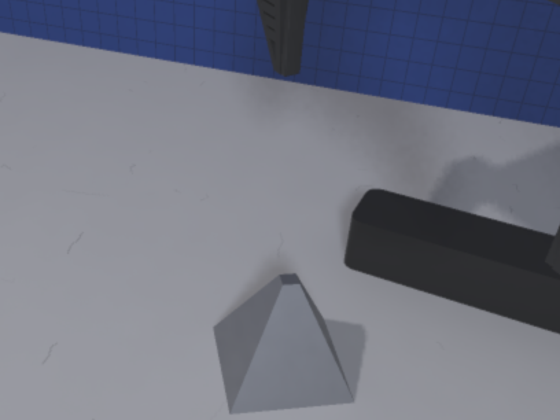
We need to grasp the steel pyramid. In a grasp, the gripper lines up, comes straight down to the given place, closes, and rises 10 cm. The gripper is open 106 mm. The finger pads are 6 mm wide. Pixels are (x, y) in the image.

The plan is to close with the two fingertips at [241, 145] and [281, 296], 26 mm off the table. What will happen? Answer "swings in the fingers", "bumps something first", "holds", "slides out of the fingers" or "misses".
bumps something first
